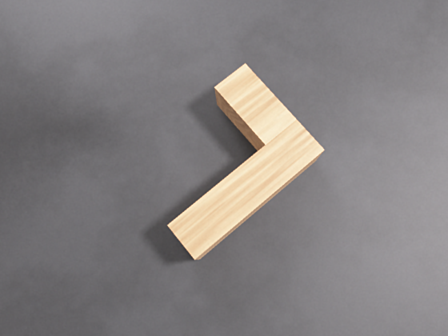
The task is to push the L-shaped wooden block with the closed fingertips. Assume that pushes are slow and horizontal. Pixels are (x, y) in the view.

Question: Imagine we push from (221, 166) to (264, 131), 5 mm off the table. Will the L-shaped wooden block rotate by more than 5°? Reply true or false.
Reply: true
